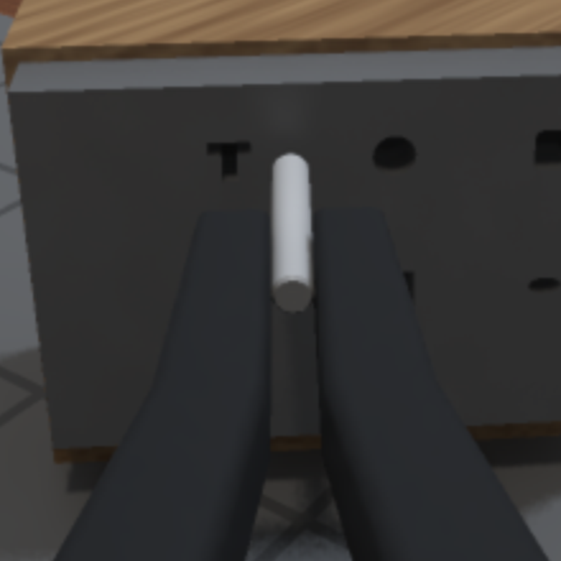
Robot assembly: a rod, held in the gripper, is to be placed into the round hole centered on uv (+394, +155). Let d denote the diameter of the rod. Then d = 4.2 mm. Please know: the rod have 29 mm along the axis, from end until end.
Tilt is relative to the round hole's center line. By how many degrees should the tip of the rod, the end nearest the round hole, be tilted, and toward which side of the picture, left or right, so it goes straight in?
2° to the left
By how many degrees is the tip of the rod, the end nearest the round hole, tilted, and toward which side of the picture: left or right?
2° to the right
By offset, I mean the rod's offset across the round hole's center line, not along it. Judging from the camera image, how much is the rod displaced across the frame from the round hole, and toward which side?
12 mm toward the left
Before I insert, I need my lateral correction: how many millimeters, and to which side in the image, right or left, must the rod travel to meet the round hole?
12 mm, right
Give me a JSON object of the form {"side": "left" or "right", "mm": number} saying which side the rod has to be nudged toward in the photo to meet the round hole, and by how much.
{"side": "right", "mm": 12}
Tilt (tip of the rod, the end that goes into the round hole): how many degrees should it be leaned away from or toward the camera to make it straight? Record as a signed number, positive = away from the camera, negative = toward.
-3°
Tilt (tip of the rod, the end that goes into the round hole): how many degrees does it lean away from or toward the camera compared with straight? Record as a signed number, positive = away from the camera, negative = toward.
3°
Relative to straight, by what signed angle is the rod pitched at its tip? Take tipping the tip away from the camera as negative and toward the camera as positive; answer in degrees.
-3°
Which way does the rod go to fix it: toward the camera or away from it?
Away from the camera, 3 mm.
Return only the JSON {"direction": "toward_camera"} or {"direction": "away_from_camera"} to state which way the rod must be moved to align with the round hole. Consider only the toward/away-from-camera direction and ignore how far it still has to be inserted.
{"direction": "away_from_camera"}
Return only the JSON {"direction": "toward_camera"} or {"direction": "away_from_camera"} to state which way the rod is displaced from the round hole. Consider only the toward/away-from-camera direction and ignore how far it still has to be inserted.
{"direction": "toward_camera"}
